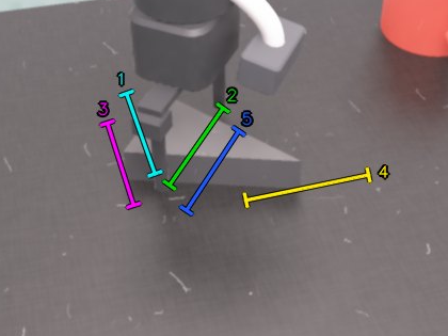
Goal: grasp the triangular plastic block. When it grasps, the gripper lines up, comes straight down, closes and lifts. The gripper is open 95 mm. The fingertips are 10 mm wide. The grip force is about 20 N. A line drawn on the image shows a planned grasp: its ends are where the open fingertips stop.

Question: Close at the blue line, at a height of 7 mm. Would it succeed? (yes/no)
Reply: yes
